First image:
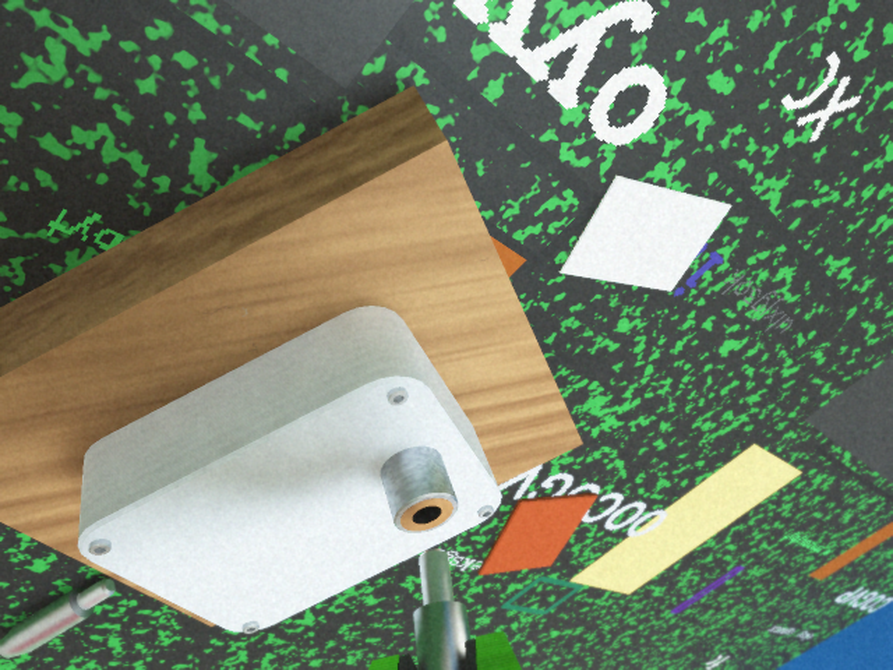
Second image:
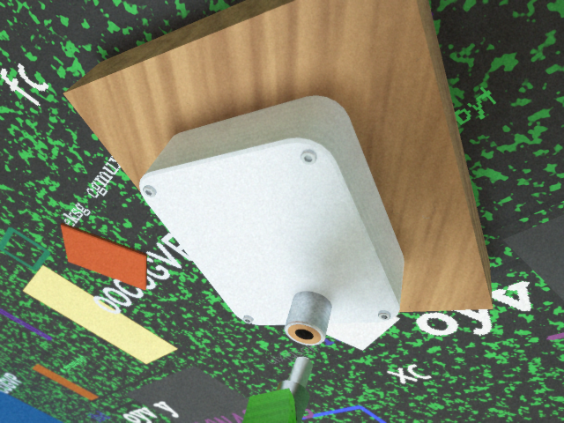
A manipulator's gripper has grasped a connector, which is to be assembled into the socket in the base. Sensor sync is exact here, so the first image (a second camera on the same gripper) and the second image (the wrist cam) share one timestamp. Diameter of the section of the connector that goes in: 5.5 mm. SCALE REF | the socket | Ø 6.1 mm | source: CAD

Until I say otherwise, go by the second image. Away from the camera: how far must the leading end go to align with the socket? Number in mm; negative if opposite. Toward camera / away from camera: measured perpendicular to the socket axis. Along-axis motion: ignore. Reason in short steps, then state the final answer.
The second image: leading end at [305, 361], socket at [304, 334]
The first image: leading end at [433, 552], socket at [426, 514]
Let g be the gap along the axis, d the offset away from the second image's camera, and s the offset to the right in the second image
s ≈ 2.3 mm
In the second image it looks 7.4 mm out along the axis: 0.87 g + 0.5 d = 7.4
In the first image it looks -1.1 mm across the axis (right is positive): 0.96 d + 0.29 s = -1.1
Solving: g = 9.6 mm, d = -1.8 mm
Answer: 1.8
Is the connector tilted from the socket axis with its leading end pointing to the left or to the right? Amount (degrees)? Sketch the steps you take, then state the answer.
Leading end at [305, 361]
10 mm back along its center line: [294, 388]
If it were straight, that would be at [297, 392]
The difference has a component of 3.6 px to the left
At about 3.54 px/mm, that's 3.6 / 3.54 = 1.0 mm
Its back end leans asin(1.0 / 10) = 6° that way, so its leading end points to the right
Answer: 6 deg right
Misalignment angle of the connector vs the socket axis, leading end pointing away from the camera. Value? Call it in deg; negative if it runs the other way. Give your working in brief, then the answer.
If it were straight, the connector would be seen about 63° from end-on
It's seen about 54° from end-on
Its back end leans 63 - 54 = 9° nearer to the camera, so its leading end points further from the camera
Answer: 9
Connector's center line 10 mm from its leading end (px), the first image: [439, 606]
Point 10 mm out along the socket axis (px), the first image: [441, 559]
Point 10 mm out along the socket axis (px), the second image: [296, 362]
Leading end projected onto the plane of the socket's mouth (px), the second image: [311, 333]
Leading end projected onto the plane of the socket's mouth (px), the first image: [419, 509]
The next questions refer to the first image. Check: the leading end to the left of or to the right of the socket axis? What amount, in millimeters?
1.1 mm left
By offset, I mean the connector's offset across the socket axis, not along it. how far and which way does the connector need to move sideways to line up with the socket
1.1 mm right
